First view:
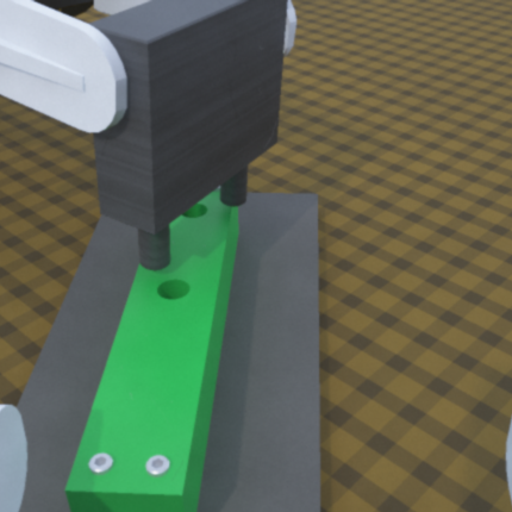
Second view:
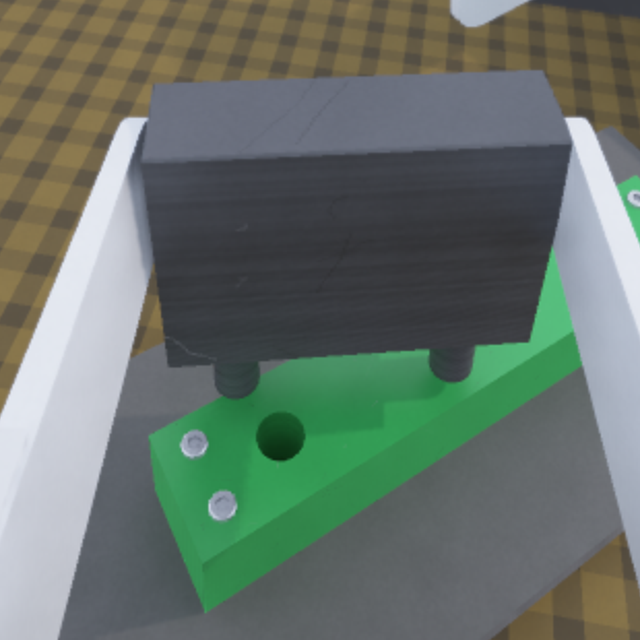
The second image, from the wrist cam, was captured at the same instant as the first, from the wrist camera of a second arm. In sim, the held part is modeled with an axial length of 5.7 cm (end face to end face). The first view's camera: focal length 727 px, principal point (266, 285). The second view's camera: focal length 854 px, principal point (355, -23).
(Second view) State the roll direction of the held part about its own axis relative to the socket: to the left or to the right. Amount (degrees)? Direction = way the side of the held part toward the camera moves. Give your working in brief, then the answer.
Across its bottom, its midline runs from (215, 381) to (470, 363)
Matched to the socket, that would run from (227, 438) to (446, 314)
So it's rolled about 27° to the left
=> 27° left

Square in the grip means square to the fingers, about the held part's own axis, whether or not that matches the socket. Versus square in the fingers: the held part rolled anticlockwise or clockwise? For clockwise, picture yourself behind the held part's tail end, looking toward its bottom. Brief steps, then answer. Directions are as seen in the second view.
Across its bottom, its midline runs from (215, 381) to (470, 363)
Square in the fingers, that would run from (216, 369) to (472, 375)
So it's rolled about 6° anticlockwise
=> Anticlockwise

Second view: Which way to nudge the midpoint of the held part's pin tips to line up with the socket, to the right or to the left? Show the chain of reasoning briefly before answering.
Bottom at (345, 372), socket at (374, 381)
Gap along the axis ≈ 2.4 mm
Pushed straight in, it lands at (344, 380)
Its miss has a component of 30.1 px to the left
Scale that way ≈ 6.02 px/mm
Offset = 30.1 / 6.02 = 5.0 mm
=> Right

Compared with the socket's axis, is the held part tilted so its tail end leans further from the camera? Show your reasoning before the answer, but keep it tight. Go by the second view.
If it were straight, the held part would be seen about 30° from end-on
It's seen about 33° from end-on
Its tail end leans 33 - 30 = 3° further from the camera, so its bottom points nearer to the camera
=> Yes
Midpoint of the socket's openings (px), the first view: (184, 246)
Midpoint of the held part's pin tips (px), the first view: (196, 229)
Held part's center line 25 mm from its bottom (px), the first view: (197, 140)
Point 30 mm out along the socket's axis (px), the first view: (174, 137)
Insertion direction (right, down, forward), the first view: [0.01, 0.80, 0.60]
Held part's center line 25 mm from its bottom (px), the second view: (350, 272)
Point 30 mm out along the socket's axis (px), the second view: (392, 272)
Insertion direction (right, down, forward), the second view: [-0.08, 0.81, 0.58]
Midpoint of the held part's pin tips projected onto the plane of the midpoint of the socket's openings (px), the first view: (197, 237)

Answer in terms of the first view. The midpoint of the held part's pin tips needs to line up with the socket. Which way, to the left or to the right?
Left
